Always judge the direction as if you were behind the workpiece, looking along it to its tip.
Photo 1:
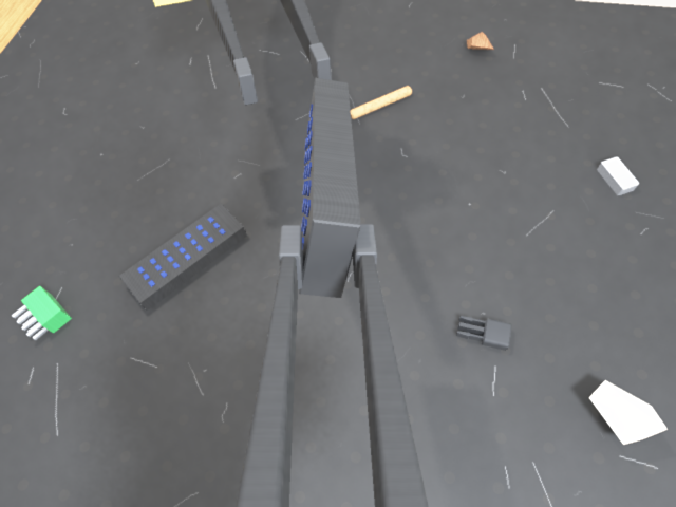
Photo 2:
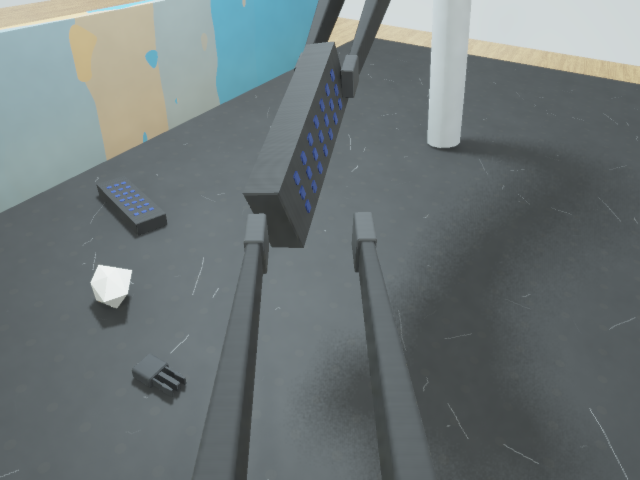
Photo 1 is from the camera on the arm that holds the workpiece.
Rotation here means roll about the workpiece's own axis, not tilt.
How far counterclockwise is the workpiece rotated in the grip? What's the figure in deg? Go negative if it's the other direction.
-10

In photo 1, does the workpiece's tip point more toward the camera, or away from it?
Away

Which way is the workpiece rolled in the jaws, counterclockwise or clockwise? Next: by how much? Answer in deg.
10° clockwise
